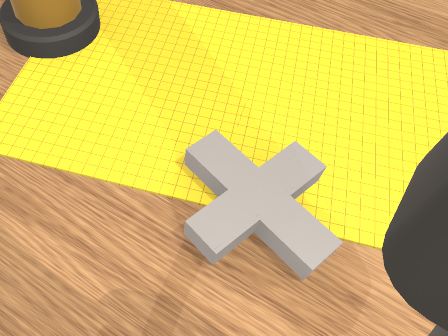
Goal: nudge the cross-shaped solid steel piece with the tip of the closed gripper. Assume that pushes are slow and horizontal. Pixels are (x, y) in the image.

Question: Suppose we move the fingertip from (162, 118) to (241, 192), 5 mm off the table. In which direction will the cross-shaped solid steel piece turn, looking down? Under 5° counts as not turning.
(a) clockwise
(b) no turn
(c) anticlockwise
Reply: b
